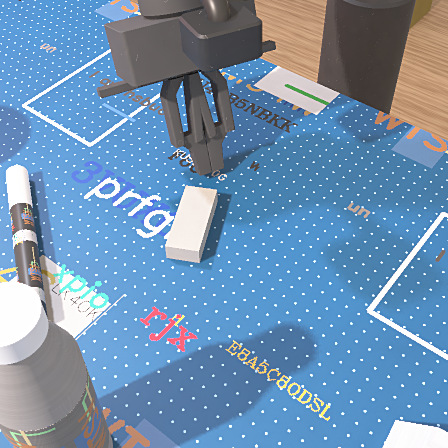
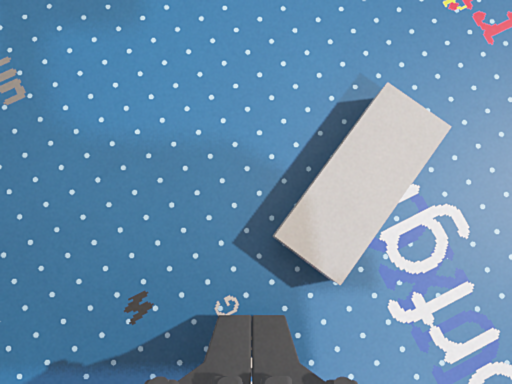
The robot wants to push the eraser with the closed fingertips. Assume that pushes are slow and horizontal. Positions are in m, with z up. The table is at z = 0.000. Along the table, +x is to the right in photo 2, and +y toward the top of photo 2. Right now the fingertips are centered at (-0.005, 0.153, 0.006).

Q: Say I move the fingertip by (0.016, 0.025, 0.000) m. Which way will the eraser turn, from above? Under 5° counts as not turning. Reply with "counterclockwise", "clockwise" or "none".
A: none
